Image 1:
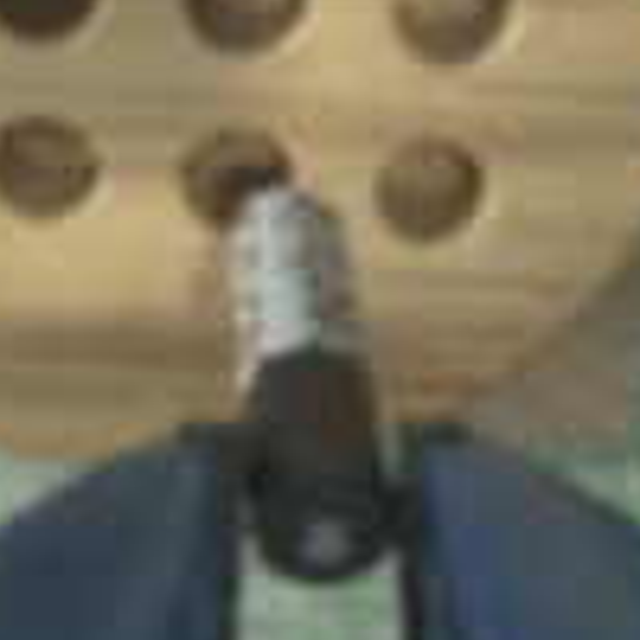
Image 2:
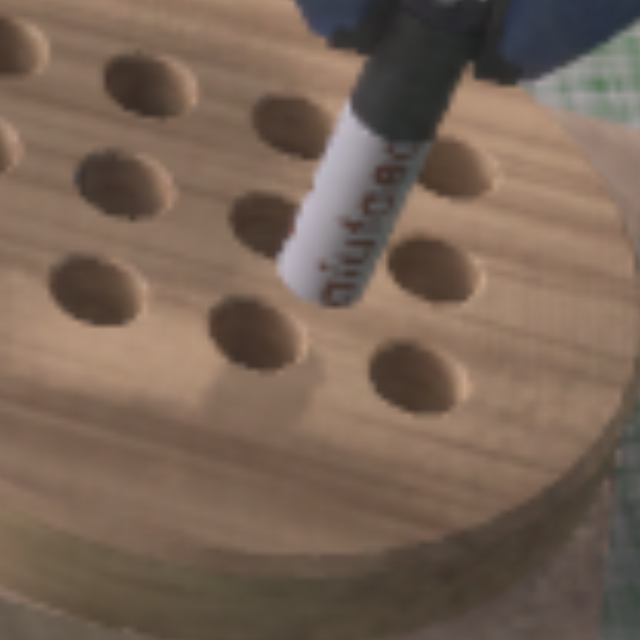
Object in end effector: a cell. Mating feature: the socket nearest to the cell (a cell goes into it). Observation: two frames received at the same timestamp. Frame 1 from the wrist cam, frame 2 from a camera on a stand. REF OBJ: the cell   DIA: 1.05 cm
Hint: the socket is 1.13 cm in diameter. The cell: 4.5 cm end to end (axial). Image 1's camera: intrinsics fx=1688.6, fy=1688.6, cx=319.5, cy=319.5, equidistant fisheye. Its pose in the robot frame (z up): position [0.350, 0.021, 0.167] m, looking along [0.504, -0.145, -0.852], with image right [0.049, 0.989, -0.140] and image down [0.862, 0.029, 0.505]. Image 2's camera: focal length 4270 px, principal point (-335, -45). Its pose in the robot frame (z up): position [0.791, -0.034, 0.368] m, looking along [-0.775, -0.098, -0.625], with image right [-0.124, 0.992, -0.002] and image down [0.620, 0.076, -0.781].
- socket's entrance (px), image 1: (239, 183)
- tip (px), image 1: (289, 237)
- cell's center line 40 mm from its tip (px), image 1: (320, 500)
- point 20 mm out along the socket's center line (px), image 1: (229, 286)
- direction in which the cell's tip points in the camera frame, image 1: [-0.07, -0.52, 0.85]
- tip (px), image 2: (321, 277)
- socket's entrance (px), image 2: (257, 332)
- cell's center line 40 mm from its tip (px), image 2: (432, 26)
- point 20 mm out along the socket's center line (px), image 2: (296, 211)
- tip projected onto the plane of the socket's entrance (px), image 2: (299, 342)
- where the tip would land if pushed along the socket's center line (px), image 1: (290, 184)
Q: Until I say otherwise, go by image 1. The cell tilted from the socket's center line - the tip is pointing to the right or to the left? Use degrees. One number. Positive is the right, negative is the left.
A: -4
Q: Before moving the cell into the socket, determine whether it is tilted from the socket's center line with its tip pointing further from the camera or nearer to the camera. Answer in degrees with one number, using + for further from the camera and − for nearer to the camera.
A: 0
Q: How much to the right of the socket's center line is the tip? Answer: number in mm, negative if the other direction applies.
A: 5.1
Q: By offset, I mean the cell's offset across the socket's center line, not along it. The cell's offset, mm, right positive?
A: 5.1 mm
